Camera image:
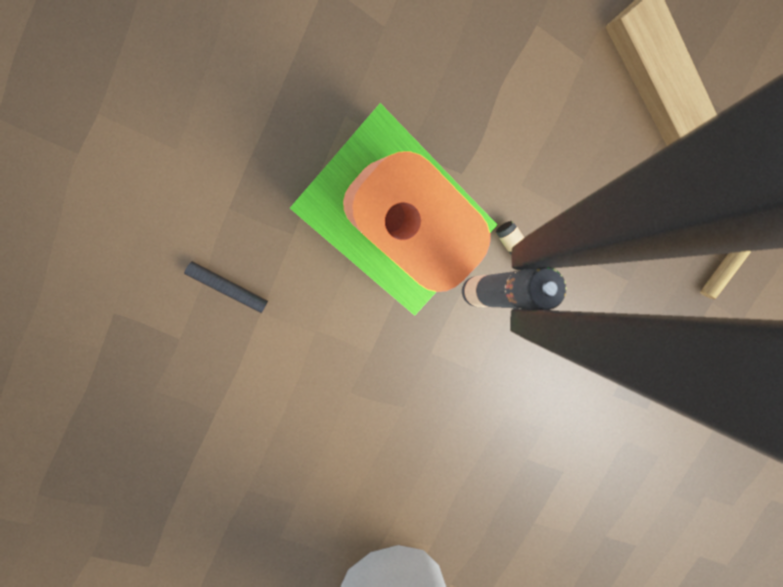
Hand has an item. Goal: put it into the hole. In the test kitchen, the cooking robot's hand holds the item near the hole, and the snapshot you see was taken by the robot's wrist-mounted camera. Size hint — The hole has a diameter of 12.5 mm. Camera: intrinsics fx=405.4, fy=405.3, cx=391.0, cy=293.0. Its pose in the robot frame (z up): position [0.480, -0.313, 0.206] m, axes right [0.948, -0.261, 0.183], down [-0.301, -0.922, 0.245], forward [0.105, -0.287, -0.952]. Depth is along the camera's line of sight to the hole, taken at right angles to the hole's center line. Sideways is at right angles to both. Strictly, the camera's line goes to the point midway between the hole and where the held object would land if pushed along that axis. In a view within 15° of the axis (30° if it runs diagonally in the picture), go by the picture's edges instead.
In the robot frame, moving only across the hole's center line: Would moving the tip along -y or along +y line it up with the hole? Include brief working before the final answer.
Move toward the bottom of the picture ≈ -9.2 mm, along [-0.69, -0.72, 0.00]
Move to the far side ≈ -33.5 mm, along [0.72, -0.69, 0.00]
y: -9.2 × -0.72 + -33.5 × -0.69 = 29.7 mm
Answer: +y
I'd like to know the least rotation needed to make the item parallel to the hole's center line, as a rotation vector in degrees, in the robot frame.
[14, -5, 0]
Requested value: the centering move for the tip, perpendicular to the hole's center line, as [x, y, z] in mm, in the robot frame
[-17.8, 29.9, 0.0]
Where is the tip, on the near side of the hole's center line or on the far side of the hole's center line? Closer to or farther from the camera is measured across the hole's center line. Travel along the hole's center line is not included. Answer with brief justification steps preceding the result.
Tip at (475, 291), hole at (402, 221)
Gap along the axis ≈ 3.9 mm
Pushed straight in, it lands at (471, 288)
Its miss has a component of 92.2 px to the far side
Scale that way ≈ 2.75 px/mm
Offset = 92.2 / 2.75 = 33.5 mm
Answer: Far side
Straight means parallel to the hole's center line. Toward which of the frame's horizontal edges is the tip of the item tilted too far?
Toward the bottom edge
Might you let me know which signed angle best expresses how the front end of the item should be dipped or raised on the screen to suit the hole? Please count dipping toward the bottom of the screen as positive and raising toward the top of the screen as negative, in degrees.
-13°
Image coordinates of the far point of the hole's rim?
(418, 230)
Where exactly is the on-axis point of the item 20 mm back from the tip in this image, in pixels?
(501, 290)
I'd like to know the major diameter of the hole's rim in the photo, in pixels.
38
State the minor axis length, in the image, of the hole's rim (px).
36
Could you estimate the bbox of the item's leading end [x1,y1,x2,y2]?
[461, 277, 488, 305]
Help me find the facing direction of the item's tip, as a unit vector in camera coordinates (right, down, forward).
[-0.19, 0.01, 0.98]
